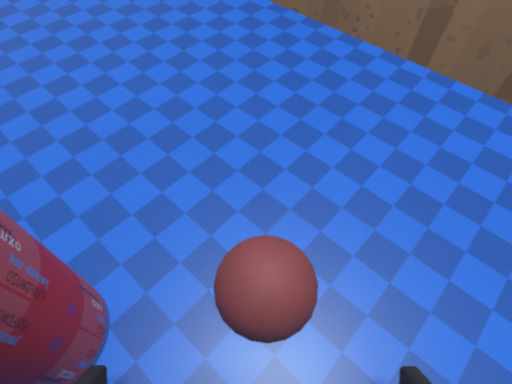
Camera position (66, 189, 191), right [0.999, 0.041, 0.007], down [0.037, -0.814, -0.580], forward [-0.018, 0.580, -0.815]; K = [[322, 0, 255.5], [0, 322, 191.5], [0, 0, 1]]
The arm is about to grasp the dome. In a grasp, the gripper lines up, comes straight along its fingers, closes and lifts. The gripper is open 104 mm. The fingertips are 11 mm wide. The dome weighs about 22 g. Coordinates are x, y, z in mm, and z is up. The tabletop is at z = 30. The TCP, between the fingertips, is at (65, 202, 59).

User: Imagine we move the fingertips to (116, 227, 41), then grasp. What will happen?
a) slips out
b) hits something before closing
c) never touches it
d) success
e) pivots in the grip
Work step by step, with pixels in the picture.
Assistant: Open fingertips: (252, 322) and (485, 323)
Their height above the table: 11 mm
Way in: a finger hits the dome at (251, 318).
Answer: b
